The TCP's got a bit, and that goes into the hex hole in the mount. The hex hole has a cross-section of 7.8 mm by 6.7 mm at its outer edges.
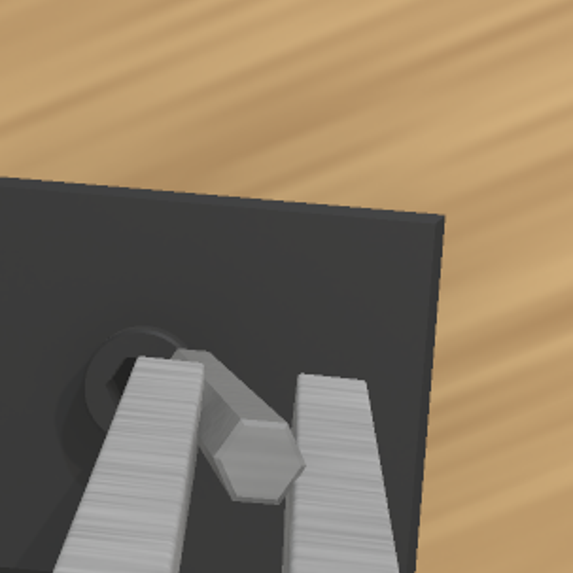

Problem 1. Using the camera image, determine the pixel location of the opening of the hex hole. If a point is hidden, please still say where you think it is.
[139, 388]
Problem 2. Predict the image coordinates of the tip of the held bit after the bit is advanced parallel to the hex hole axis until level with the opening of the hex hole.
[191, 373]
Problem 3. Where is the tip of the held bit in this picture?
[190, 376]
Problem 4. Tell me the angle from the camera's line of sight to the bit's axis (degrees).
8°
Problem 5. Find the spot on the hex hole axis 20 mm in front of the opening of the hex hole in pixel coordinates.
[122, 411]
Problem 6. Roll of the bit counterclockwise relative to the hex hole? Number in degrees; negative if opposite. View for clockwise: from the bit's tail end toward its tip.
-1
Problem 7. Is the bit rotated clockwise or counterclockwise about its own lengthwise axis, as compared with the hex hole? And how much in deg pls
clockwise, 1°
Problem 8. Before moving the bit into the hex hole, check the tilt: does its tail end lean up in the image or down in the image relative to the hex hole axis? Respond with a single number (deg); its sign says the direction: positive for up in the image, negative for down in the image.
0
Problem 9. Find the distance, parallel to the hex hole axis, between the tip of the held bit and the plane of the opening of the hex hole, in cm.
Hard to tell when looking along the axis: roughly 0.00 to 1.50 cm. A look from the side would settle it.
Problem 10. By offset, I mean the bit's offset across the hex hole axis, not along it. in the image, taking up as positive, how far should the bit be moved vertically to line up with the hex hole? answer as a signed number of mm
-1.6 mm
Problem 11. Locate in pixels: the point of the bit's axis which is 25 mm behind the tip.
[213, 405]
